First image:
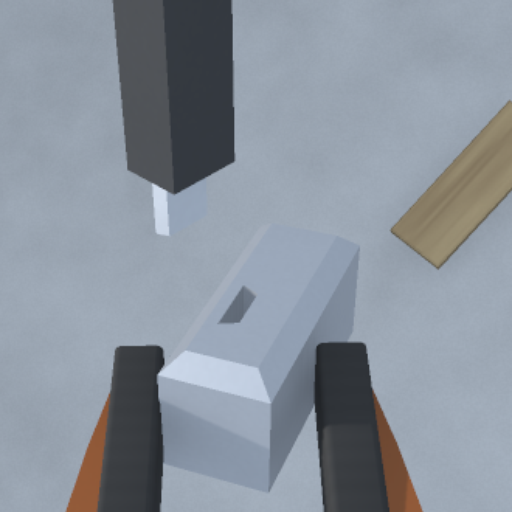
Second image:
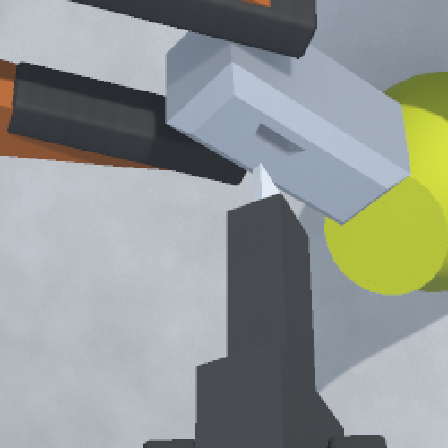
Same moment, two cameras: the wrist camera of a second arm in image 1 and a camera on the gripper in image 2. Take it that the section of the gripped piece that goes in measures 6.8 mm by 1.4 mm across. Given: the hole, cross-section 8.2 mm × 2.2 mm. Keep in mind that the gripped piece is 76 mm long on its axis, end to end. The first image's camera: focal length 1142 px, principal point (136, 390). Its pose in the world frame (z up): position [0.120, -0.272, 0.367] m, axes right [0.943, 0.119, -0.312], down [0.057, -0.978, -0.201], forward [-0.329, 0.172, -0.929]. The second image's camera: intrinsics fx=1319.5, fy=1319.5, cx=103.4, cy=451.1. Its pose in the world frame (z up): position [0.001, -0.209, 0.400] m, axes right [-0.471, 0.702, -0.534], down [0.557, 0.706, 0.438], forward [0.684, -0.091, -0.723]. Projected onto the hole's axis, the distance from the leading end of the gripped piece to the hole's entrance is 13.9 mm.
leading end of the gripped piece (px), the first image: (184, 223)
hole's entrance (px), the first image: (239, 306)
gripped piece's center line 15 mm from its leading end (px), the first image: (177, 93)
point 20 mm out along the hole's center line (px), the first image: (240, 150)
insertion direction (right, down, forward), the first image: [0.06, 0.76, 0.64]
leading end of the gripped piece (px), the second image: (267, 182)
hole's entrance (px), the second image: (277, 141)
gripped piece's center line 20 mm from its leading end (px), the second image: (270, 307)
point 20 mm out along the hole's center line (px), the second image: (285, 256)
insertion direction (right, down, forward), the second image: [0.02, -0.85, 0.53]
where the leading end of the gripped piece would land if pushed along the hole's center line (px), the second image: (262, 102)
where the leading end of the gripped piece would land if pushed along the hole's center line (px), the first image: (187, 329)
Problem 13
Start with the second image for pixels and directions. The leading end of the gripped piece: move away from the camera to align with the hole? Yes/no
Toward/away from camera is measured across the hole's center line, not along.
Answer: yes
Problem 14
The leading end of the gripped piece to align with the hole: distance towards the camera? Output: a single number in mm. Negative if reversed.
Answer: -7.1
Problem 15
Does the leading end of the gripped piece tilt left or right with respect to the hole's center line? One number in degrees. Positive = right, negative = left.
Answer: 1
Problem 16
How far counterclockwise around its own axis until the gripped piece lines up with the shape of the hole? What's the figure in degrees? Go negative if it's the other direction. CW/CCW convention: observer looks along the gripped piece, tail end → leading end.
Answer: 24
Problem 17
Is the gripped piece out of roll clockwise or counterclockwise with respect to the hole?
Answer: clockwise
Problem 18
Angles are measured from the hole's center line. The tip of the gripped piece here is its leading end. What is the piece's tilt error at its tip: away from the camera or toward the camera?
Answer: The tip is off by 2° away from the camera.
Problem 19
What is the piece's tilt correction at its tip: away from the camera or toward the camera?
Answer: The tip needs 2° toward the camera.
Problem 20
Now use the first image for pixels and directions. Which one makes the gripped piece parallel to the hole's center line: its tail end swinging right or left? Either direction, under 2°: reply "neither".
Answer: neither
